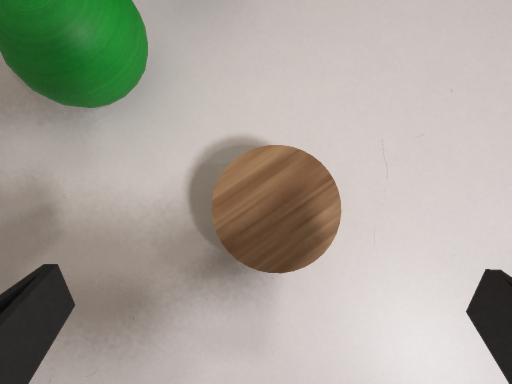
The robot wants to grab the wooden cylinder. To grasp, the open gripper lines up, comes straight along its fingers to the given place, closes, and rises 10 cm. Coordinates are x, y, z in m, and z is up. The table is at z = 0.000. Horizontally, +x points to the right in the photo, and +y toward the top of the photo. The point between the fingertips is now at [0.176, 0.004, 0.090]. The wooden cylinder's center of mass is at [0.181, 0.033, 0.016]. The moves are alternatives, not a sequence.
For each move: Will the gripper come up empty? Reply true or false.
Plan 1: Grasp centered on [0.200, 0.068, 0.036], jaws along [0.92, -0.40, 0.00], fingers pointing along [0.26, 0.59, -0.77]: true
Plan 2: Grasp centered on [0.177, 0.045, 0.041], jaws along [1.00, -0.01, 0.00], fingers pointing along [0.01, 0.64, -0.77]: true
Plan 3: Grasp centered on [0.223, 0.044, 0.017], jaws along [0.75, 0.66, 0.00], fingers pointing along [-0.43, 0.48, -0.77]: true
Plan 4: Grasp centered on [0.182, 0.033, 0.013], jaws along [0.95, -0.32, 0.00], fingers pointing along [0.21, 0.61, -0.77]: false
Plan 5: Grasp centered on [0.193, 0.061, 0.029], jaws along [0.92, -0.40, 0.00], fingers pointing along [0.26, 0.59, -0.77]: true
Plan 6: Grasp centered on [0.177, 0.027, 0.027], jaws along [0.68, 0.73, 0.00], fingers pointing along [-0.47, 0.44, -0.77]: false
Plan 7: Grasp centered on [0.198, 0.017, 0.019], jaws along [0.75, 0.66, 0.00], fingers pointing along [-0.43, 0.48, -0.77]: true
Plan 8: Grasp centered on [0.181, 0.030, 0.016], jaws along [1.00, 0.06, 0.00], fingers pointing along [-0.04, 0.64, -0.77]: false
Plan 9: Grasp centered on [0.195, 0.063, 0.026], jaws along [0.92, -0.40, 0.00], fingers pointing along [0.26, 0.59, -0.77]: true
